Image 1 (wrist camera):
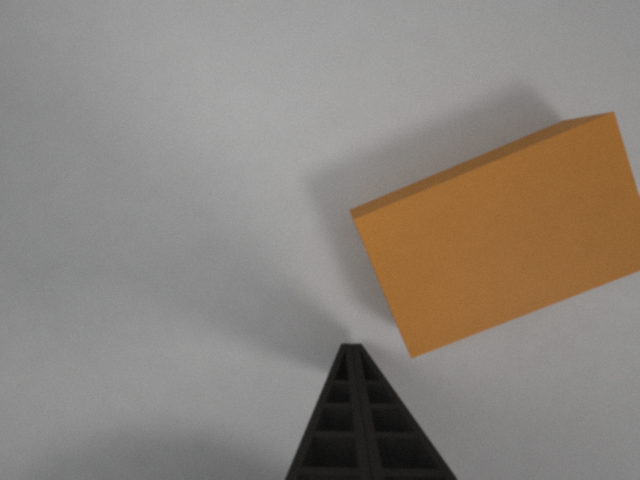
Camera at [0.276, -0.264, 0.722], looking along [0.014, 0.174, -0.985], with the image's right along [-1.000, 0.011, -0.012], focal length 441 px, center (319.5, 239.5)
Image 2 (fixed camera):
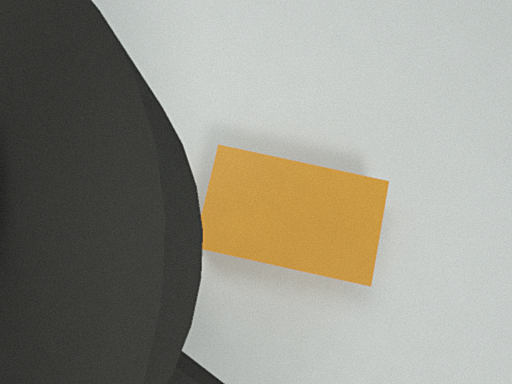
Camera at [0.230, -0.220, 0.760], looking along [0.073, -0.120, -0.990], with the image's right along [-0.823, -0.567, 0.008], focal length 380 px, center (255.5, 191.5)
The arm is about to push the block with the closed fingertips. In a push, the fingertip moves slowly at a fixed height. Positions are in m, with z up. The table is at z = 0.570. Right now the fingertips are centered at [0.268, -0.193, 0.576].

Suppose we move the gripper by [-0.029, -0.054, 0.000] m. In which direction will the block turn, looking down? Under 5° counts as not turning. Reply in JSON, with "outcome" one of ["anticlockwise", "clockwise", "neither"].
{"outcome": "clockwise"}

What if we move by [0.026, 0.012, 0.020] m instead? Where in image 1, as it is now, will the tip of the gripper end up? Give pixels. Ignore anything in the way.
[272, 429]
